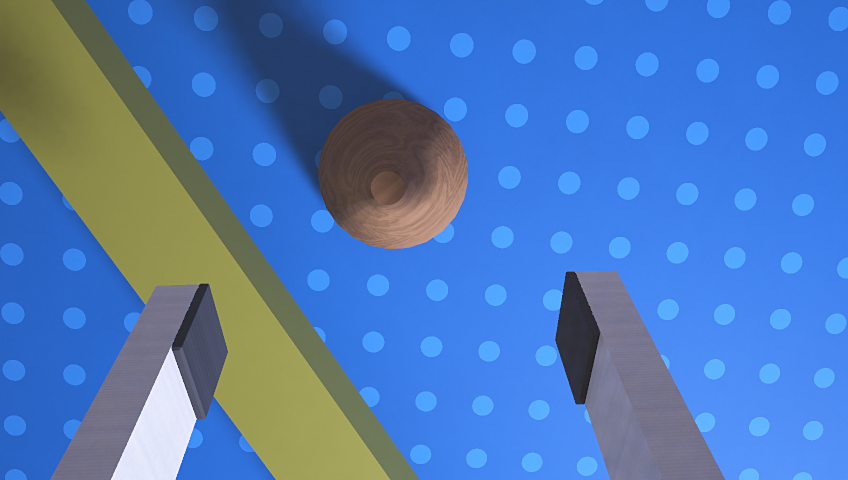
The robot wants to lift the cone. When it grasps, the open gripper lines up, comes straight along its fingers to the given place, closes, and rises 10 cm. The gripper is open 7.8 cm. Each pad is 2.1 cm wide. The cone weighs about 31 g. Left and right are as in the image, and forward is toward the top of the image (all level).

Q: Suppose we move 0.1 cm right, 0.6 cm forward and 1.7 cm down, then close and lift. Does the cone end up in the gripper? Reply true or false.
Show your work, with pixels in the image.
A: Open fingertips: (244, 275) and (549, 265)
Their height above the table: 5.7 cm
Way in: clear.
Between the pads: nothing. They close 1.0 cm short of it.
Answer: false

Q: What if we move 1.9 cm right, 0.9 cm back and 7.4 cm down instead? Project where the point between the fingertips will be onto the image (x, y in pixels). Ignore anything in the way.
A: (449, 276)

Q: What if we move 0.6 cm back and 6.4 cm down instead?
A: (395, 275)

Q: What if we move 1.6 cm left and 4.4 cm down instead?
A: (340, 271)

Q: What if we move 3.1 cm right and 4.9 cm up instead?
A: (592, 403)
